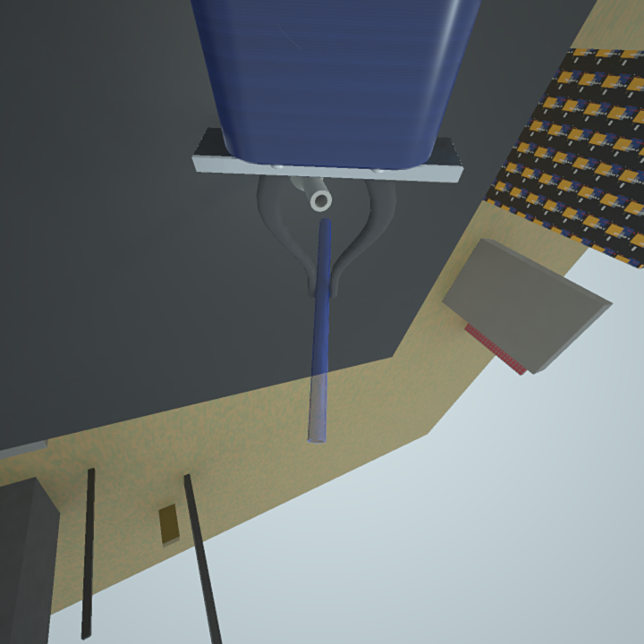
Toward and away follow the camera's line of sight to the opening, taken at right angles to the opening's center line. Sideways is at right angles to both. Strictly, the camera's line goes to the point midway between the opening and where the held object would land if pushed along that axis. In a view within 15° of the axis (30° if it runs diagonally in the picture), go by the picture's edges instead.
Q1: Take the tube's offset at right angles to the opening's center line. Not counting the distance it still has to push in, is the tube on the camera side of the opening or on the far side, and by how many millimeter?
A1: On the far side, 1.5 mm.
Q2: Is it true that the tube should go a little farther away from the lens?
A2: No
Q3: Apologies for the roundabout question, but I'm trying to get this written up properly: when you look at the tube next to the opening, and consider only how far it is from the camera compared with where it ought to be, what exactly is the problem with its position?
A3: It's too far from the camera
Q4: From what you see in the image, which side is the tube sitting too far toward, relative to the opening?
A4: The left
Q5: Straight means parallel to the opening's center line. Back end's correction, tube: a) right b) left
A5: a
